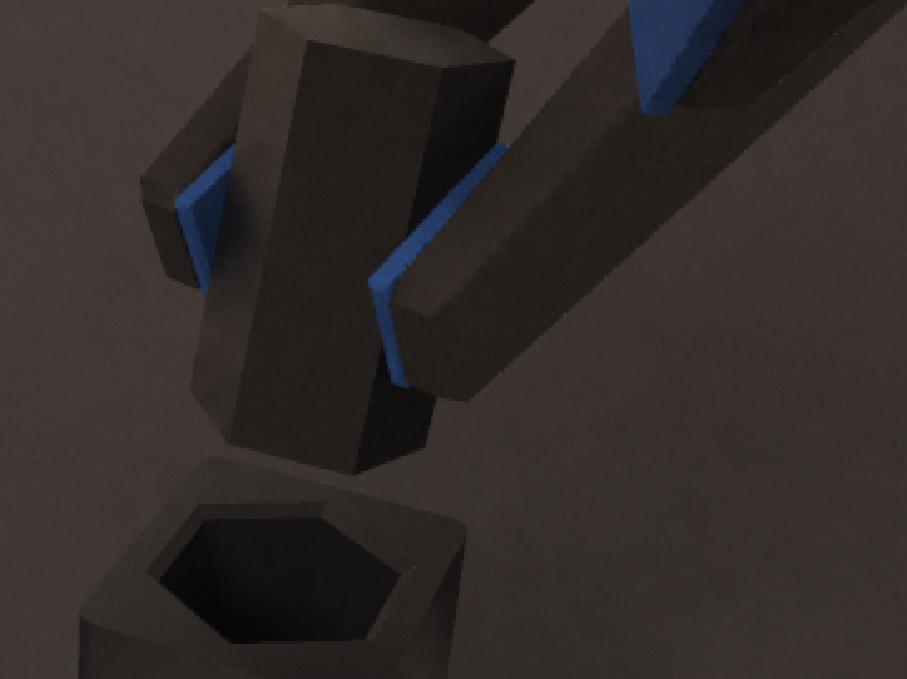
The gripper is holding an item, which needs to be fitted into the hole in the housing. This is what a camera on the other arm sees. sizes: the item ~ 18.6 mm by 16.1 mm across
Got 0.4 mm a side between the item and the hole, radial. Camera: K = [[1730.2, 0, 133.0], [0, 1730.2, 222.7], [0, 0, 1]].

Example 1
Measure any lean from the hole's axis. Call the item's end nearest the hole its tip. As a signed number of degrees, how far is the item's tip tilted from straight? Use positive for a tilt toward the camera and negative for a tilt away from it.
+6°
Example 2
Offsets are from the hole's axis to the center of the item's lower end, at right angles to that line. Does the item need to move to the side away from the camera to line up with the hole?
No
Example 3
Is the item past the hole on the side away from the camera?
Yes
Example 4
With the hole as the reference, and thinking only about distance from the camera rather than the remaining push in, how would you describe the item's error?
Further from the camera than the target
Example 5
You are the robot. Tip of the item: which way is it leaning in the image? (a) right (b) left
b
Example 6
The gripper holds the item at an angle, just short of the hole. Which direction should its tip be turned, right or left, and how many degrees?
Right, 6 degrees
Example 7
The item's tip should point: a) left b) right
b
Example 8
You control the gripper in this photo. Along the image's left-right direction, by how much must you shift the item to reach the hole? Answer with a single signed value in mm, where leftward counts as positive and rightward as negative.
+0.9 mm
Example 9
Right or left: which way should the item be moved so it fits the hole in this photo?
left
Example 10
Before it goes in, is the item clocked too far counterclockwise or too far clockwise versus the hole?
clockwise
